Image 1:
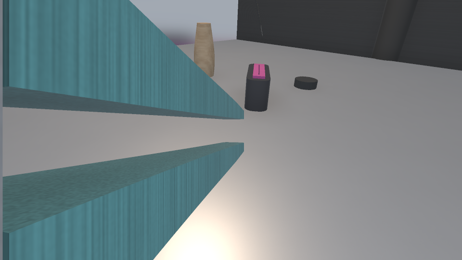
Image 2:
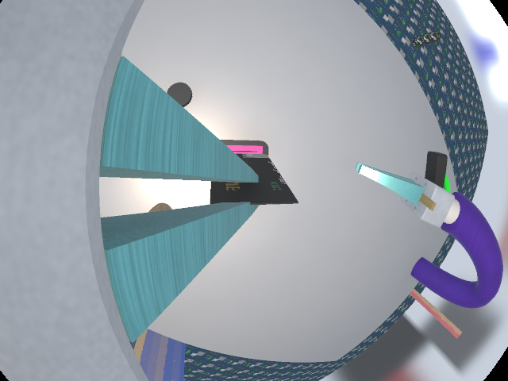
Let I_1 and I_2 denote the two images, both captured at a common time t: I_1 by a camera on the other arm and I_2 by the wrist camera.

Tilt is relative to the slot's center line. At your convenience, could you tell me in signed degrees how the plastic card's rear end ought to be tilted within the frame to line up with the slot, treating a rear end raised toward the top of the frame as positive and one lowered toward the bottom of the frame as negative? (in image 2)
+16°

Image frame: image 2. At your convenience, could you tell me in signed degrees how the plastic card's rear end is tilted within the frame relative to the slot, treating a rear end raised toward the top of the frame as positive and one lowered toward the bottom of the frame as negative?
-16°

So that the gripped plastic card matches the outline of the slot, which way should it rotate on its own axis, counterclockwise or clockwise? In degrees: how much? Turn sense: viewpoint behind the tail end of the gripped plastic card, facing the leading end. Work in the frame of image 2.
0°

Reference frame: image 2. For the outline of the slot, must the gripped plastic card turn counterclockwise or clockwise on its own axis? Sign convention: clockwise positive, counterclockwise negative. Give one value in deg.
0

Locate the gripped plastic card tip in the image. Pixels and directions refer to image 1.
(262, 34)

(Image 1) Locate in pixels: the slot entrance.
(259, 69)

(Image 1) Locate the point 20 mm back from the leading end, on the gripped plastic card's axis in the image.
(259, 16)

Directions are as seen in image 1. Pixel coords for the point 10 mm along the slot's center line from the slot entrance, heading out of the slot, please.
(259, 61)

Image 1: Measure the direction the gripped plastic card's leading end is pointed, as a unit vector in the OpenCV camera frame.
[0.24, 0.88, 0.41]

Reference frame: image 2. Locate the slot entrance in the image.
(234, 151)

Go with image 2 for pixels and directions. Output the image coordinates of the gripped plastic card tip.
(240, 153)

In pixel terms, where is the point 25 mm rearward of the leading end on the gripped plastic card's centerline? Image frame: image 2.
(243, 163)

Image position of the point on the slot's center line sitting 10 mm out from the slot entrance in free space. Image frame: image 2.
(235, 151)

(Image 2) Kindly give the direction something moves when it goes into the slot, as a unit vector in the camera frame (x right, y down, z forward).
[-0.14, -0.24, 0.96]

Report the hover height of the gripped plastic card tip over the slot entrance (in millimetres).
40.9

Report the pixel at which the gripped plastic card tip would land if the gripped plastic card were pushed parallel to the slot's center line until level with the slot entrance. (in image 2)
(236, 151)

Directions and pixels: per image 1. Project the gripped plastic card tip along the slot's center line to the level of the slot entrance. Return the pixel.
(259, 69)

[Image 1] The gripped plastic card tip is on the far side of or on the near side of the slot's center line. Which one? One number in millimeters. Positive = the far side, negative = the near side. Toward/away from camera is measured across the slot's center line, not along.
-1.6
